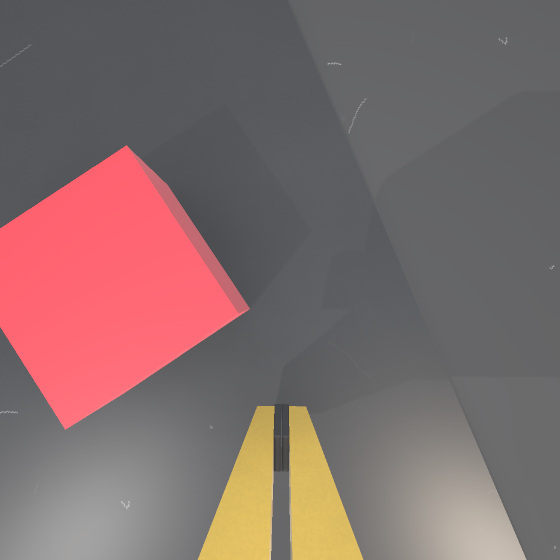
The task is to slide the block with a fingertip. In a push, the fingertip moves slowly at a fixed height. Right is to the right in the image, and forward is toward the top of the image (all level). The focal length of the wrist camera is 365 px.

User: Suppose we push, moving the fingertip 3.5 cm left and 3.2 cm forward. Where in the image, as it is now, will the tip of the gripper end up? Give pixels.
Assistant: [169, 317]

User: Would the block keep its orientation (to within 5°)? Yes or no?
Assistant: Yes
